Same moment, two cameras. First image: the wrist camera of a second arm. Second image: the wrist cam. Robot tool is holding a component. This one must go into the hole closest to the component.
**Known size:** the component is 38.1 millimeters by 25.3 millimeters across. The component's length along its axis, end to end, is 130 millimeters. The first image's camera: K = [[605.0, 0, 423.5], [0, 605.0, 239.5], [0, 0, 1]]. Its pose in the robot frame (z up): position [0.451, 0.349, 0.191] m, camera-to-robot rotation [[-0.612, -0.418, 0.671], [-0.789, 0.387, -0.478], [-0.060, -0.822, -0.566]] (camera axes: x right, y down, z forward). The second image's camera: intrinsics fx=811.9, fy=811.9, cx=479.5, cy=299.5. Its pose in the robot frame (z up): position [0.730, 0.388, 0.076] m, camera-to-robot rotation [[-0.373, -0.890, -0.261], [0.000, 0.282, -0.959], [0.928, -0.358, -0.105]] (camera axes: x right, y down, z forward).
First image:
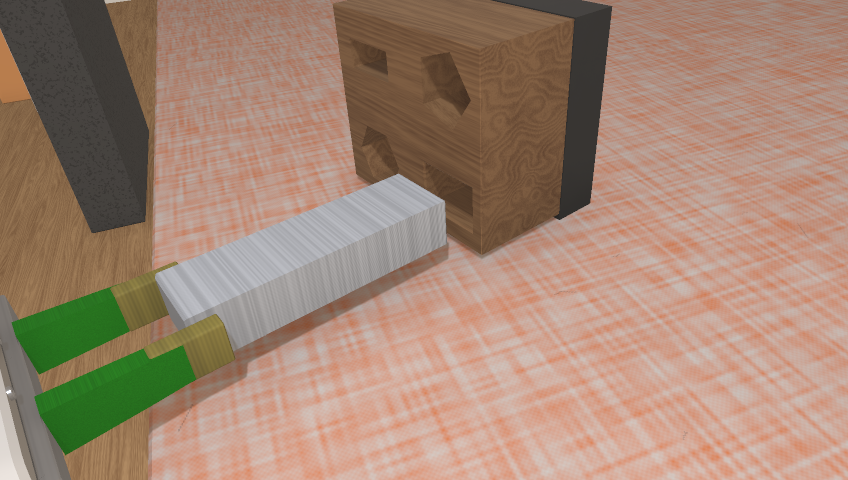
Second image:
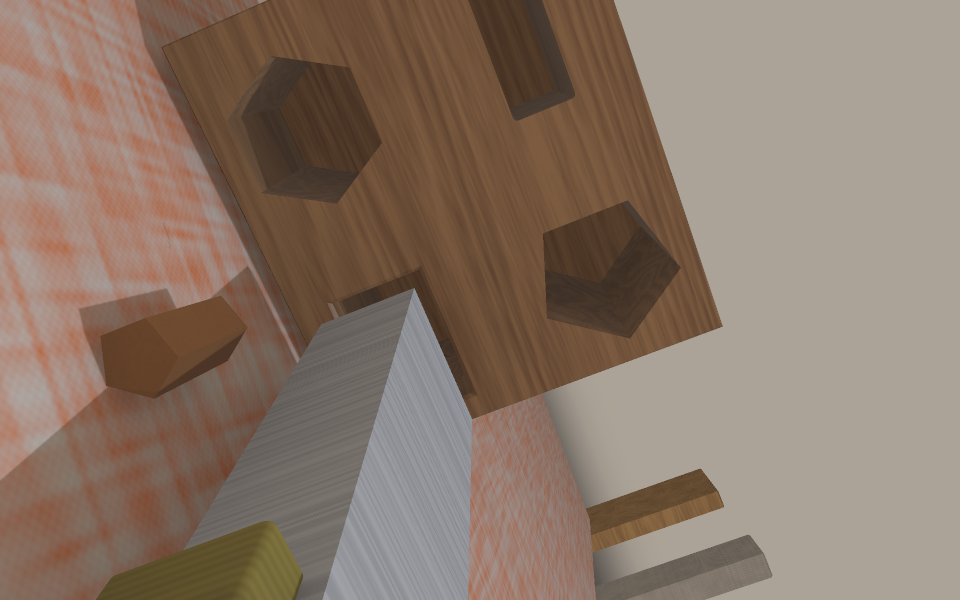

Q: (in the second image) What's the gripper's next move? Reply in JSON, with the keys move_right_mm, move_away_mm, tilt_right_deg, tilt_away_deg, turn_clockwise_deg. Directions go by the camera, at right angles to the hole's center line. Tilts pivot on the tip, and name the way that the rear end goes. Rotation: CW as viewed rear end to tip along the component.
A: {"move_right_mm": -0.1, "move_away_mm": 0.0, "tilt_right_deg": 0, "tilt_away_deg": 0, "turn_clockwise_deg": 0}
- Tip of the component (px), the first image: (424, 207)
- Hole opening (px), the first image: (447, 196)
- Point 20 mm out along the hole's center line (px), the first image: (417, 210)
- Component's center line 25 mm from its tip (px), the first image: (384, 225)
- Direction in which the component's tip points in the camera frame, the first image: [0.79, -0.39, 0.48]
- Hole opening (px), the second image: (403, 350)
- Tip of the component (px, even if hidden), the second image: (398, 370)
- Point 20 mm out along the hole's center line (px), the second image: (396, 377)
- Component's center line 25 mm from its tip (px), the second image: (387, 410)
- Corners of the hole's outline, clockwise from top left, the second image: (331, 304), (419, 270), (472, 393), (389, 425)
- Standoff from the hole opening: 15.6 mm
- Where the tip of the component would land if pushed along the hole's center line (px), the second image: (403, 350)
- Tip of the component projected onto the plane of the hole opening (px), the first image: (447, 196)
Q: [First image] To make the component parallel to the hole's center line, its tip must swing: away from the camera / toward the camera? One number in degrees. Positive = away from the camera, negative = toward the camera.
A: 0
